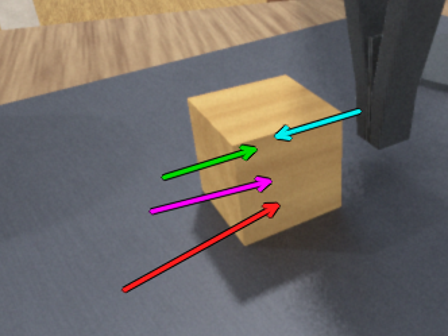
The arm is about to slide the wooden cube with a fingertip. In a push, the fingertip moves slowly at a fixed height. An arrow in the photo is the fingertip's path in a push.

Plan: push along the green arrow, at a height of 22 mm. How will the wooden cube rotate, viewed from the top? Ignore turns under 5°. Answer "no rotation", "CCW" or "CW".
no rotation

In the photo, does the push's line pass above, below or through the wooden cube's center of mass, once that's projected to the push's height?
Through it

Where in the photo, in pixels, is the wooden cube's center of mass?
(266, 154)

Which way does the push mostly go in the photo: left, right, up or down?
right
